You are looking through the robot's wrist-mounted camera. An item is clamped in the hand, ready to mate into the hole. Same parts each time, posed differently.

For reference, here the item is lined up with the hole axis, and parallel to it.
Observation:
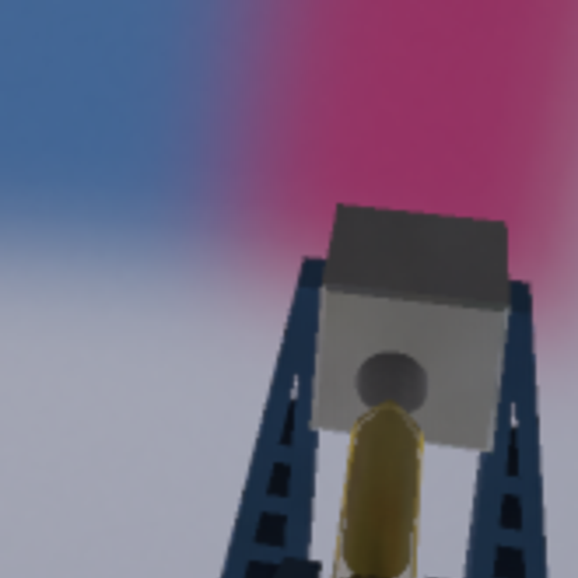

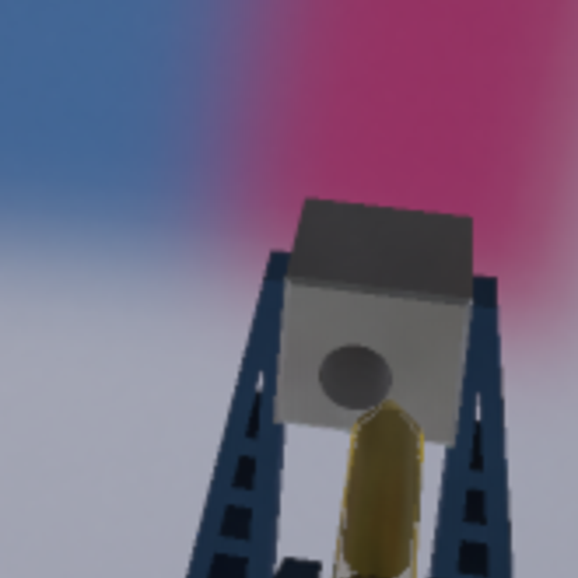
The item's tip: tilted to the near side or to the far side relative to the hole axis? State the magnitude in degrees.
0°
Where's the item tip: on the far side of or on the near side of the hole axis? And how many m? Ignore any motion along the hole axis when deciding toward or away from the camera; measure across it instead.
0.0004 m to the far side
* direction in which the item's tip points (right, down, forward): [0.21, -0.32, 0.92]
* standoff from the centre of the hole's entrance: 0.0053 m

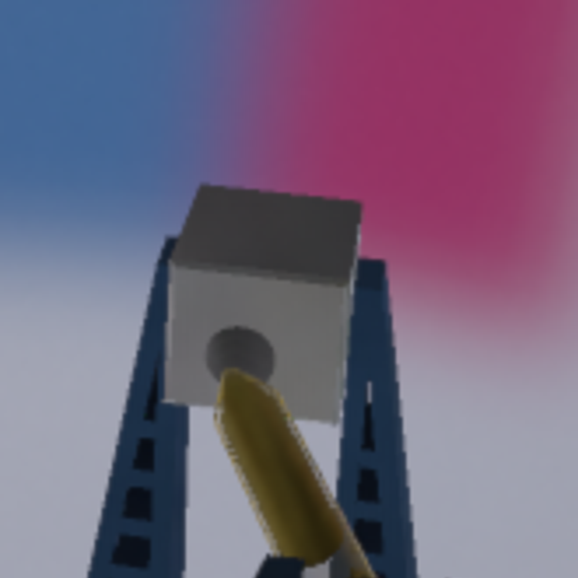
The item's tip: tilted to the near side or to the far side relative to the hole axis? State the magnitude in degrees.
1° to the near side
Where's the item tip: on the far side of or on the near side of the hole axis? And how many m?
0.0037 m to the near side
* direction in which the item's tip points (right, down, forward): [-0.22, -0.42, 0.88]
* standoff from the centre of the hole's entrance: 0.0111 m

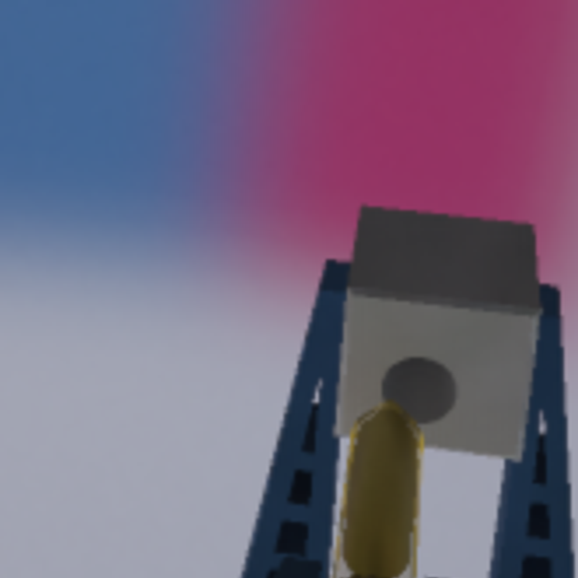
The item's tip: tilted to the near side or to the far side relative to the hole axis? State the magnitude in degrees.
0°
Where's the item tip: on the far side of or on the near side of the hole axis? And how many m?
0.0020 m to the far side
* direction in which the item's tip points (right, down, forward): [0.21, -0.32, 0.93]
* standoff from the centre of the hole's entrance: 0.0015 m

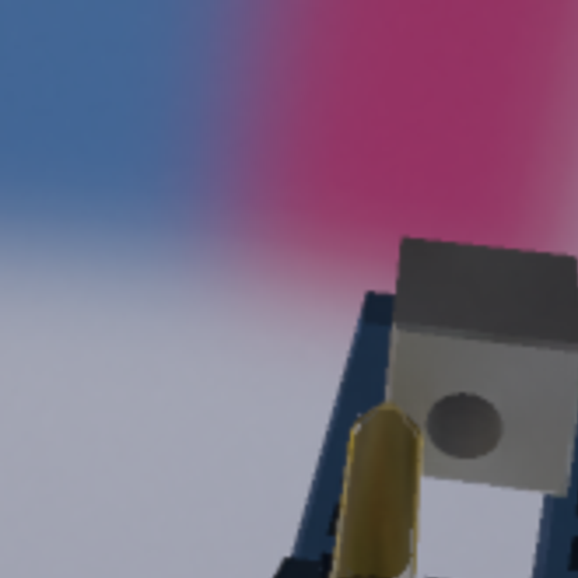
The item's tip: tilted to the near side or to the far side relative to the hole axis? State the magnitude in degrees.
0°
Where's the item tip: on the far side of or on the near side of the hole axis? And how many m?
0.0016 m to the near side
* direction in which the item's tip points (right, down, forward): [0.20, -0.31, 0.93]
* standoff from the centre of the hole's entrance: 0.0002 m

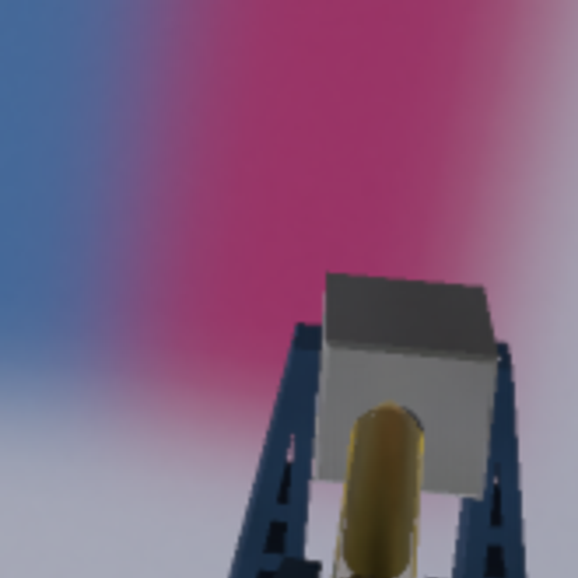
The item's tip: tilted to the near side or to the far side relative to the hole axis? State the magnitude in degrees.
4° to the near side
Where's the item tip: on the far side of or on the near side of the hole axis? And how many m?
0.0127 m to the near side
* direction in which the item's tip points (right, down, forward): [0.21, -0.32, 0.93]
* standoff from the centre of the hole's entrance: 0.0181 m

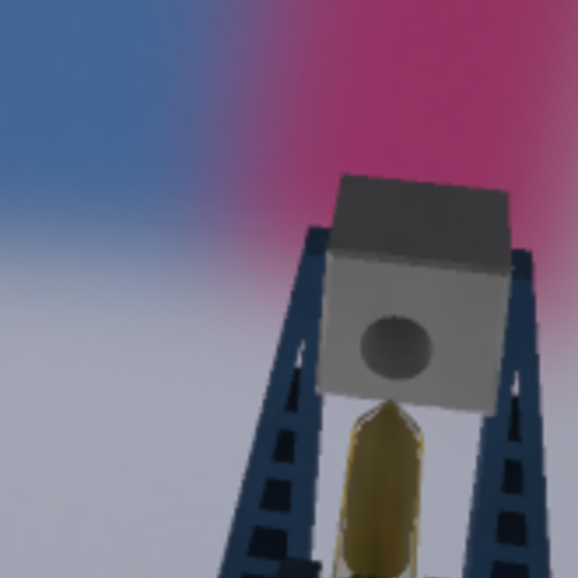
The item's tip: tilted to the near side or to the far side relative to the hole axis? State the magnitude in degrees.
0°
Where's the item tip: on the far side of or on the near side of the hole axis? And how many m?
0.0027 m to the far side
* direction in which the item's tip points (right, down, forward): [0.21, -0.32, 0.93]
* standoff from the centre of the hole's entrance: 0.0104 m
